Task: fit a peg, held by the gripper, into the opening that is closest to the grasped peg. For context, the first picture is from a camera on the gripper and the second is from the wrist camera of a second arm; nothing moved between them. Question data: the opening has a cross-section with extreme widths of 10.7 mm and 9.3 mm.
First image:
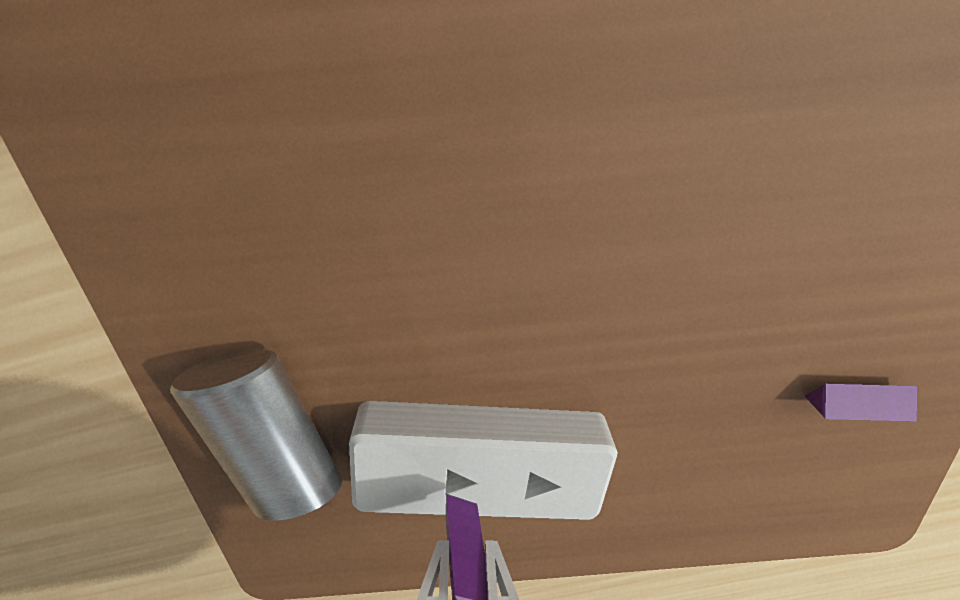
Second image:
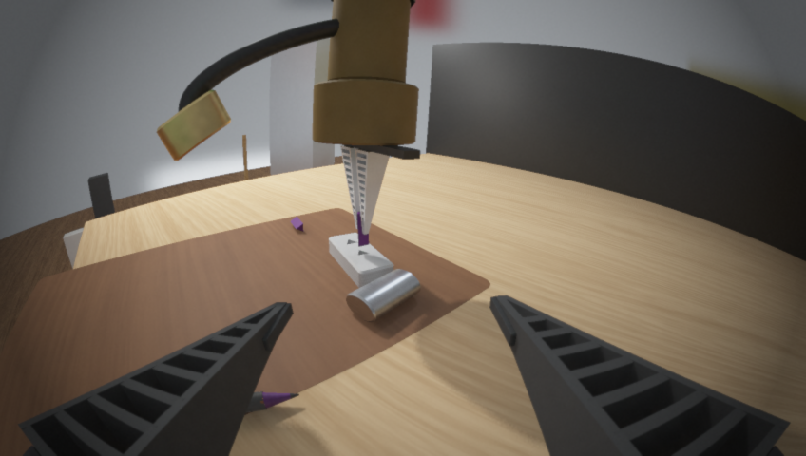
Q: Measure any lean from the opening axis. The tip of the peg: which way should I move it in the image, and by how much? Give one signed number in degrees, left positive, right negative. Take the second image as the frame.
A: 2°
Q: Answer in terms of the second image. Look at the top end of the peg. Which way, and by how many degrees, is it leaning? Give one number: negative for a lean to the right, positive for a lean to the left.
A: +2°
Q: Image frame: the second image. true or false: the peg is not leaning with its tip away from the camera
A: true
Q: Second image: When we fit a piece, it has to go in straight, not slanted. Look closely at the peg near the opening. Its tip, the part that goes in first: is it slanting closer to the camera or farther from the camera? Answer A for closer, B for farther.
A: A
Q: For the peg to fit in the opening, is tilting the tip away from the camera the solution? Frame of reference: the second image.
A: Yes
